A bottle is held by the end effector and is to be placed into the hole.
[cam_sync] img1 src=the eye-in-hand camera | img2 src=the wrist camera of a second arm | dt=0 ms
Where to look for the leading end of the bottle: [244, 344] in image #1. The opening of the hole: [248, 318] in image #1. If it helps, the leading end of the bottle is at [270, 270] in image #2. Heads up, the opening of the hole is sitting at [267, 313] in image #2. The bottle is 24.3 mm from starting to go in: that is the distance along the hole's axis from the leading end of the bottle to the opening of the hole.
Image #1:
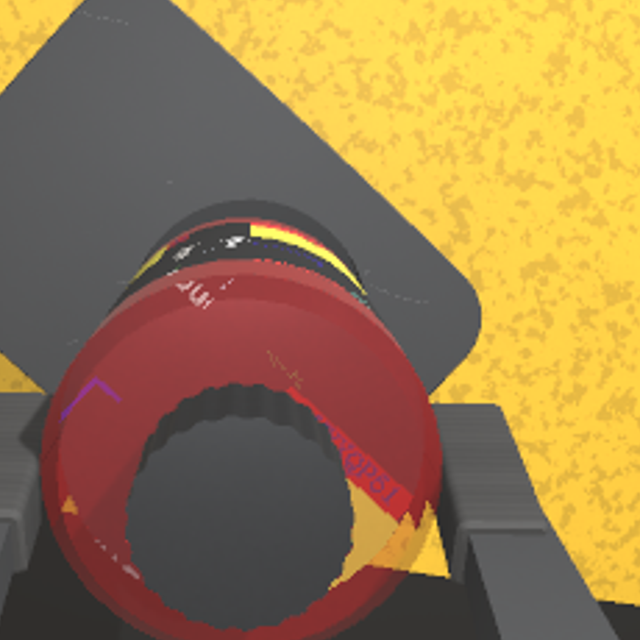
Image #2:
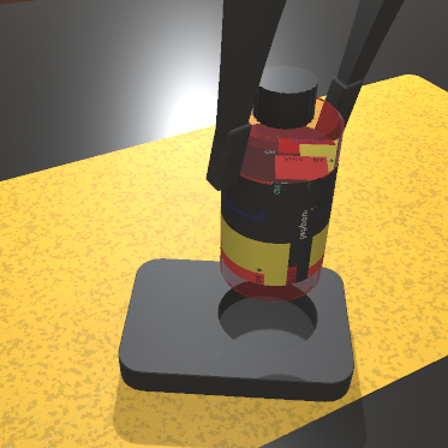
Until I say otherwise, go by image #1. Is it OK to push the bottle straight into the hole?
Yes. It's lined up and straight, so slide it straight in.
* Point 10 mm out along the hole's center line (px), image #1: [248, 329]
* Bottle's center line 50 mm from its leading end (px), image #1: [242, 433]
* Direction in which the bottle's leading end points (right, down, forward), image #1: [-0.01, -0.23, 0.97]
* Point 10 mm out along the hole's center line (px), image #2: [269, 296]
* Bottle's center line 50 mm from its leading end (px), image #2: [279, 160]
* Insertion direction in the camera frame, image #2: [-0.01, 0.75, 0.66]
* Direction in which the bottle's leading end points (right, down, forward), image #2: [0.00, 0.76, 0.65]
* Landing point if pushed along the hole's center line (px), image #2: [265, 313]
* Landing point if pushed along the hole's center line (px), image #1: [244, 316]
